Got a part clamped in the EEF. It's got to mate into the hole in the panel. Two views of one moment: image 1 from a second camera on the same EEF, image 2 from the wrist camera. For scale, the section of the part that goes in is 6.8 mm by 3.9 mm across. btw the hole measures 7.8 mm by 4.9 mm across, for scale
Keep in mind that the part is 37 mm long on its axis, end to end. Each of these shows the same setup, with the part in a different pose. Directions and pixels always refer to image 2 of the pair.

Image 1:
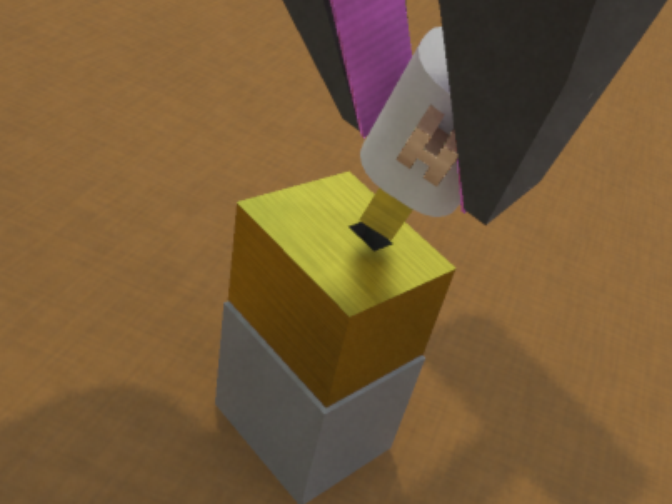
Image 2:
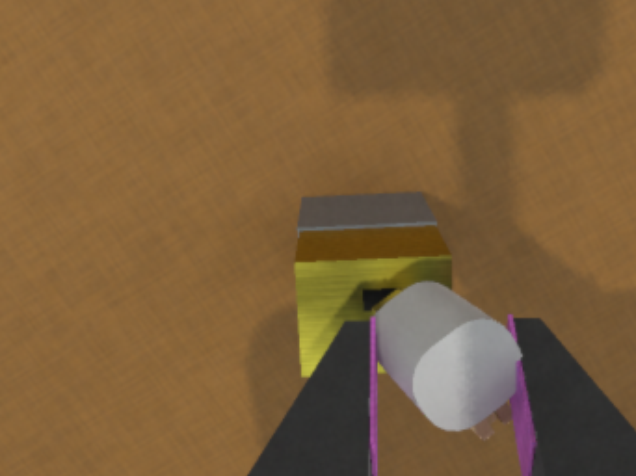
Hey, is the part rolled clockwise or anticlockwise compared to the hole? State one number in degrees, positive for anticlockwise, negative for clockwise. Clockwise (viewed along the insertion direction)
30
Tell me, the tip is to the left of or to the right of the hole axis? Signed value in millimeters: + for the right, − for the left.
1.2
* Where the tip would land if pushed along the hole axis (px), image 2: (387,299)

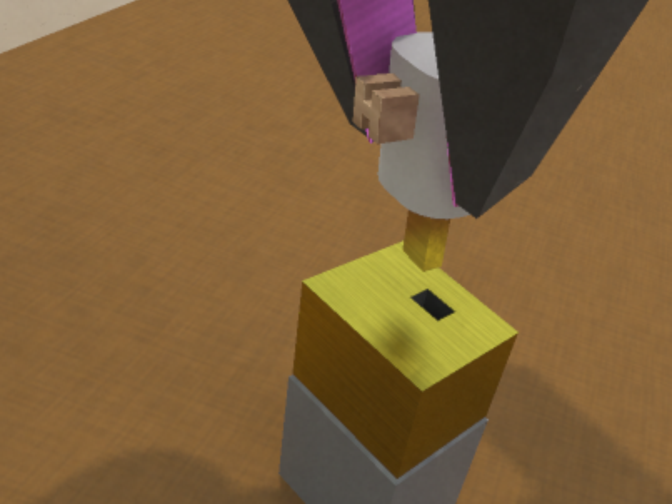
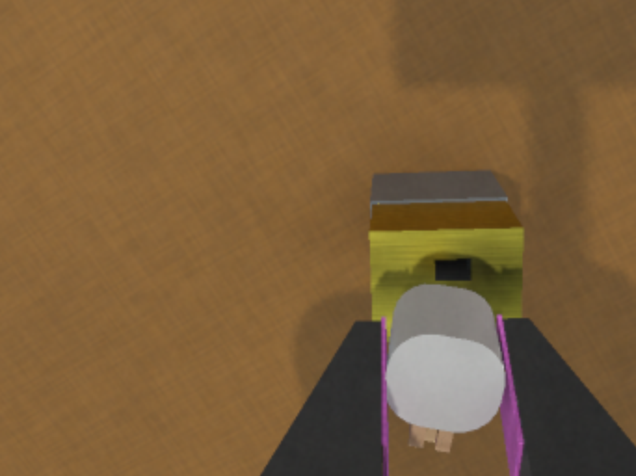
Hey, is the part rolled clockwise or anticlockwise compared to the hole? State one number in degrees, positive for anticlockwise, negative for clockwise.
-10
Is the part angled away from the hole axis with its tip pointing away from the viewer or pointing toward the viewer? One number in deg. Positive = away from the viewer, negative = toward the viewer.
-1
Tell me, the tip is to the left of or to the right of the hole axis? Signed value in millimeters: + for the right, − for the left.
-3.6
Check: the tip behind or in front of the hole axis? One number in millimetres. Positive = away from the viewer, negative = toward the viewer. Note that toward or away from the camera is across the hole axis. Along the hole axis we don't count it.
1.7
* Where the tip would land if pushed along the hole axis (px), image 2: (438,280)

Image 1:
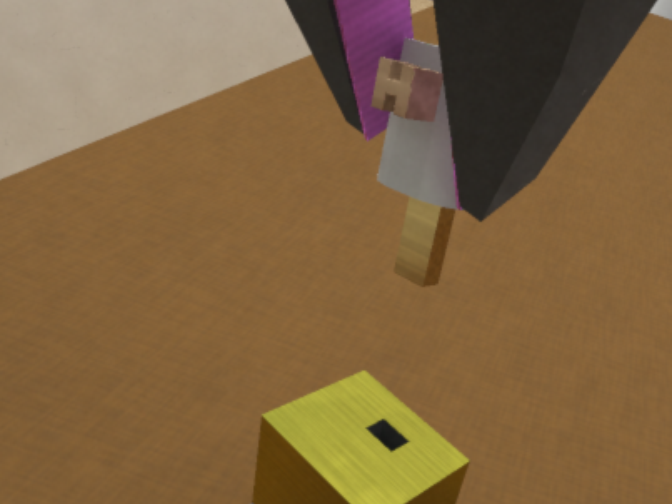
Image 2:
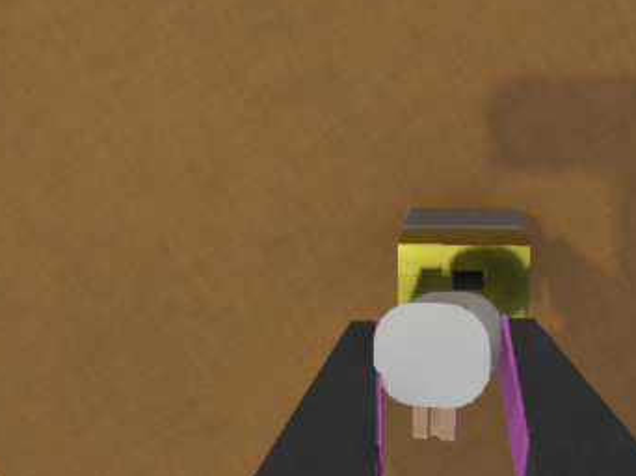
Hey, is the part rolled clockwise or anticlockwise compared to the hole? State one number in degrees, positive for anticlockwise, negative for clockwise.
1
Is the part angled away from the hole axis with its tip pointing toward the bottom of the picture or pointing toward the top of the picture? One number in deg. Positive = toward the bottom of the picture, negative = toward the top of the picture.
9
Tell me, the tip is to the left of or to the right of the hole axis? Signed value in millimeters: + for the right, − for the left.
-1.3
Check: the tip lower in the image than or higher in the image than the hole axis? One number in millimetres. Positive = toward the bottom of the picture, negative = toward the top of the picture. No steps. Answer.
0.9
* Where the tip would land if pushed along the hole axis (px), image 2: (463,283)

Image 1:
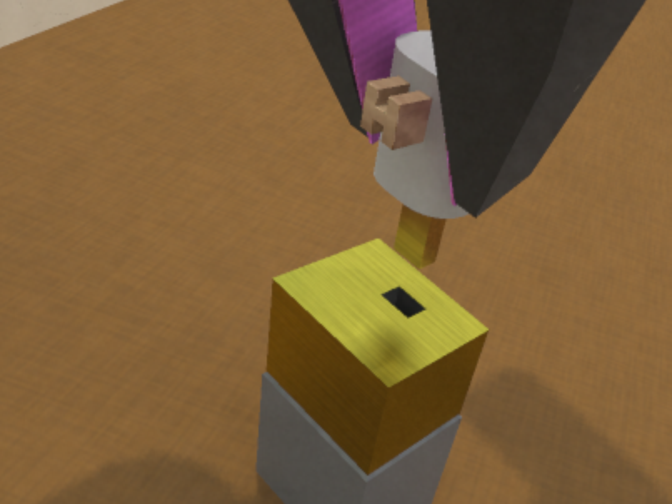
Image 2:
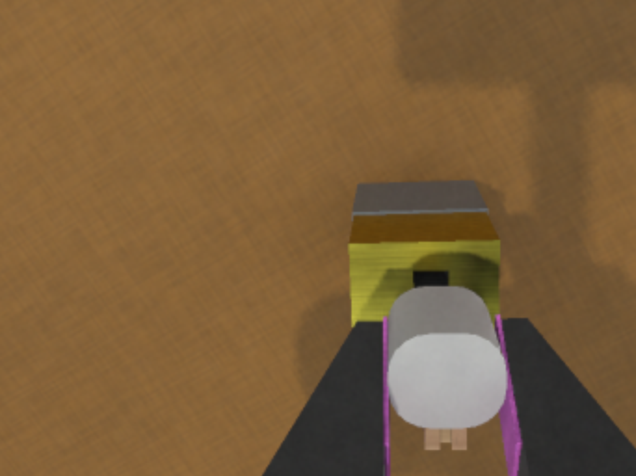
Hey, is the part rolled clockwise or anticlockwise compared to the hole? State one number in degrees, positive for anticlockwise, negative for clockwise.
0
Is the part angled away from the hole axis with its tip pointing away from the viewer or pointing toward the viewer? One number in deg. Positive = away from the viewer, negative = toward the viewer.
0
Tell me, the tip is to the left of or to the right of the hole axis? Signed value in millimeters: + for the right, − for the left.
0.0
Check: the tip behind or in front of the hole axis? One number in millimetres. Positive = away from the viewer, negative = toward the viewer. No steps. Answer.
0.0
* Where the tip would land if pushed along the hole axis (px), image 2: (431,281)

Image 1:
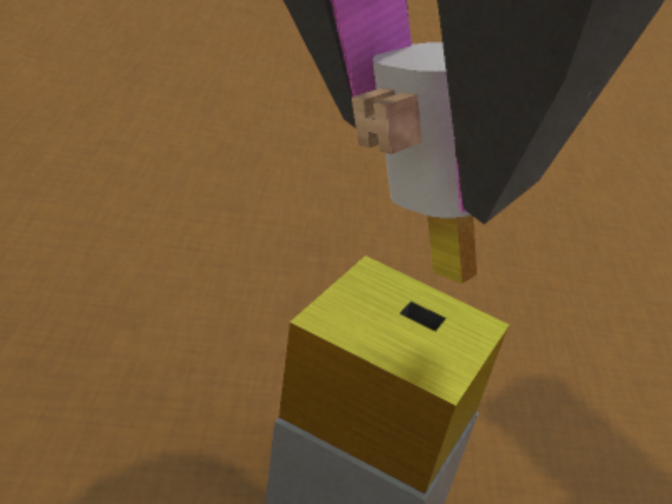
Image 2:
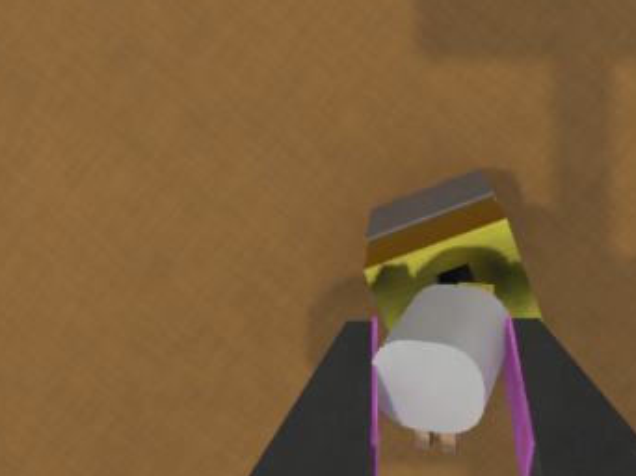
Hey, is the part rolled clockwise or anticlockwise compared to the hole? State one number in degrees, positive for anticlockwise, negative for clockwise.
-18
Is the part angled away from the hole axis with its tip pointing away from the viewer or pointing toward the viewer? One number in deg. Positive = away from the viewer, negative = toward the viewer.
-2
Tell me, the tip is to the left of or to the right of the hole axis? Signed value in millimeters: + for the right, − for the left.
3.7
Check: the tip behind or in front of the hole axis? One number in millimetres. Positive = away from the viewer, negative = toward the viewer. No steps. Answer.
-0.2
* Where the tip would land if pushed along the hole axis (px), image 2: (471,274)
